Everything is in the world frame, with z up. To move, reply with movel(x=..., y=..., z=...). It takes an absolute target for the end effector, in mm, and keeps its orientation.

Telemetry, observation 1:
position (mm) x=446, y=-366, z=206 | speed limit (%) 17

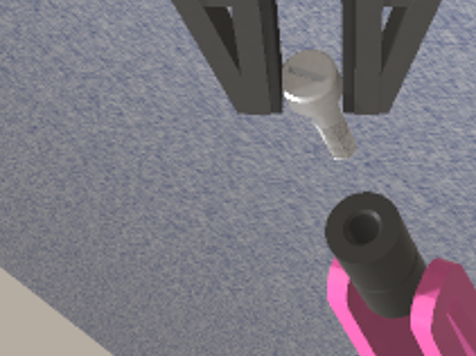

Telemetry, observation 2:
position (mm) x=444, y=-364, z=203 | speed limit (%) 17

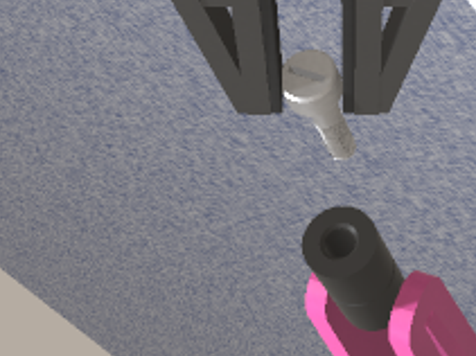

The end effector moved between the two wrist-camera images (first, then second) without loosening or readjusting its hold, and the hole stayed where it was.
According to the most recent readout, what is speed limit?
17%

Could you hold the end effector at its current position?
movel(x=444, y=-364, z=203)
